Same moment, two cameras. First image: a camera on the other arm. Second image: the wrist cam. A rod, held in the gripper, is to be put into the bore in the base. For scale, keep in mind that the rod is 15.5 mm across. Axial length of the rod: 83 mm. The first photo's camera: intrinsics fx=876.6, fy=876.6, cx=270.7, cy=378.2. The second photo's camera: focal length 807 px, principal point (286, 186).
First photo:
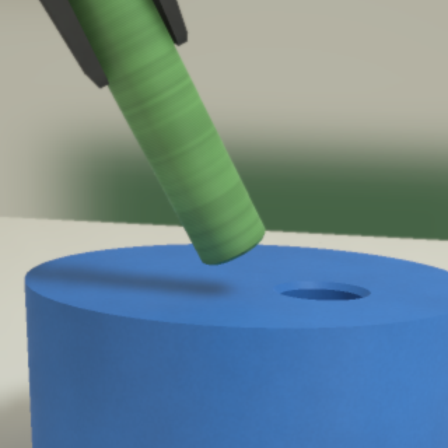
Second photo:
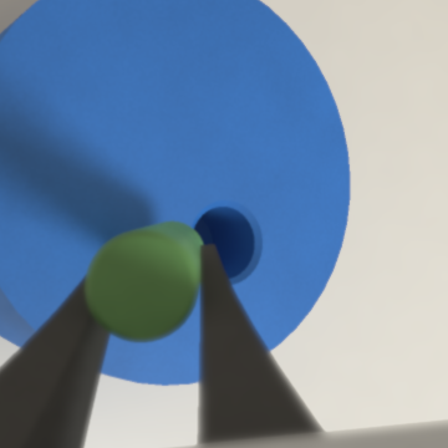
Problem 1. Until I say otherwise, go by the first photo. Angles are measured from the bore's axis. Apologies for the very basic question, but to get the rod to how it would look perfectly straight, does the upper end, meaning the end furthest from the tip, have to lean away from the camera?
Yes
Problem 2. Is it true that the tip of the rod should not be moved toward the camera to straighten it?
No
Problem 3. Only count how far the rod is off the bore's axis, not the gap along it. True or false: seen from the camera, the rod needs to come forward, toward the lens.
False
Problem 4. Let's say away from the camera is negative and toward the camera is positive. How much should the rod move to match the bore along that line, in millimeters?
-8 mm
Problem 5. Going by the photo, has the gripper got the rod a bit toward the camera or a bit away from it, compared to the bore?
A bit toward the camera, 8 mm.
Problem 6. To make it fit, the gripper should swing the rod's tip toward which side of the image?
Left
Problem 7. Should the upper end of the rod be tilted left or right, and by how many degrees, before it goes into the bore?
Right, 27 degrees
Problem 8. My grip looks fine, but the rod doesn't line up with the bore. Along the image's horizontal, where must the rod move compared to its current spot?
To the right of it.
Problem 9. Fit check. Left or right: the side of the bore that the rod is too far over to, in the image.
Left
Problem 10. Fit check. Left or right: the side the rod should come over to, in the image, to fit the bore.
Right
